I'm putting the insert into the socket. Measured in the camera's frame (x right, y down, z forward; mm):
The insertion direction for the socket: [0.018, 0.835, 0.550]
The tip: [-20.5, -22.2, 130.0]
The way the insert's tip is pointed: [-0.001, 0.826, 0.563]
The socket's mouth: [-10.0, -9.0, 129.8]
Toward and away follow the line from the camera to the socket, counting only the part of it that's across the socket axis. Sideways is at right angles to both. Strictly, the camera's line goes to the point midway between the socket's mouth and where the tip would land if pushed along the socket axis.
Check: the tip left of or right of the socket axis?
left

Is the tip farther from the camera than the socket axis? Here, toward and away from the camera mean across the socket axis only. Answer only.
yes

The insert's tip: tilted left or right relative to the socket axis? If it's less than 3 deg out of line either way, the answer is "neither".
neither

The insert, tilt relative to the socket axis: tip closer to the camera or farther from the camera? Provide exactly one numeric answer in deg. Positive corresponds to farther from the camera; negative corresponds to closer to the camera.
1
